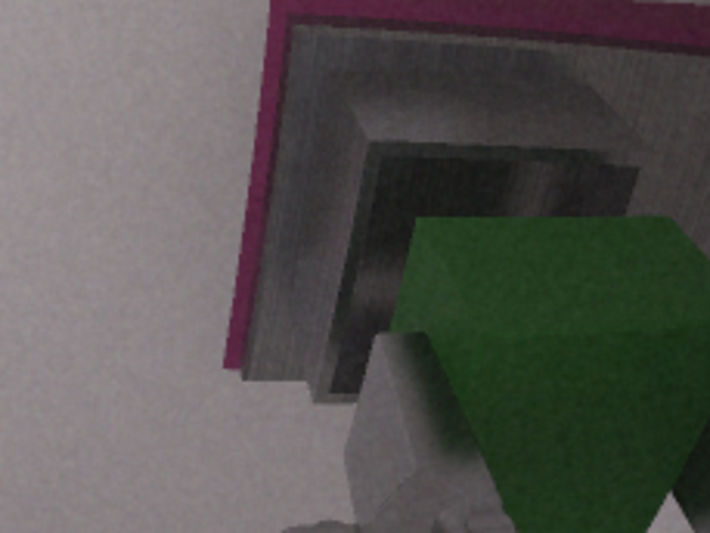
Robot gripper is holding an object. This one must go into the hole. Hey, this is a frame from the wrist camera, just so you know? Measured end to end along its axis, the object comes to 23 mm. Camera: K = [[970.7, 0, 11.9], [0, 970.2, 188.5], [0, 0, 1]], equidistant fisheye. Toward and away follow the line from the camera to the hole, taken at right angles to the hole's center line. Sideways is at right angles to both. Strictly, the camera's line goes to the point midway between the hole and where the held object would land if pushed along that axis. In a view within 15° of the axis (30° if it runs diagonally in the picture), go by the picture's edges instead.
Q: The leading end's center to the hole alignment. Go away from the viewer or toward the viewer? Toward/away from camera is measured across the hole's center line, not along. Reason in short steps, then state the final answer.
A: Leading end at (512,335), hole at (485,285)
Gap along the axis ≈ 9.4 mm
Pushed straight in, it lands at (490,295)
Its miss has a component of 11.3 px away from the viewer
Scale that way ≈ 5.11 px/mm
Offset = 11.3 / 5.11 = 2.2 mm
Answer: toward
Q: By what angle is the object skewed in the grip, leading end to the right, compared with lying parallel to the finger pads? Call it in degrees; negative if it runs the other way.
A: 0
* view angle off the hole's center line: 42°
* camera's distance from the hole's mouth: 14.3 cm
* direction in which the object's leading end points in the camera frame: [0.03, -0.50, 0.87]
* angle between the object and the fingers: 0°
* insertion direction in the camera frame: [0.06, -0.50, 0.86]
